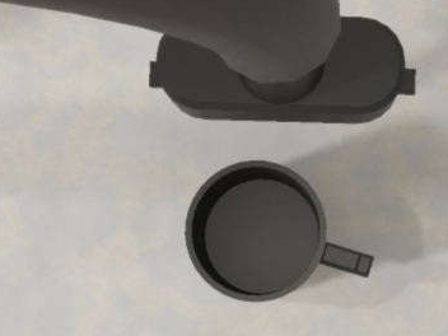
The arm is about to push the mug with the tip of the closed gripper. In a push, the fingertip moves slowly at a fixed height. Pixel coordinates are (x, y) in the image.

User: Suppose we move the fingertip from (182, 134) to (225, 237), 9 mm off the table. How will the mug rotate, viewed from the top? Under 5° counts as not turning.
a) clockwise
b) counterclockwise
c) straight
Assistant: b

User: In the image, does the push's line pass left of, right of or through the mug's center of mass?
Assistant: Left of it

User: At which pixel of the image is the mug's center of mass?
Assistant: (269, 237)

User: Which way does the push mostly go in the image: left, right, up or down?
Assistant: down
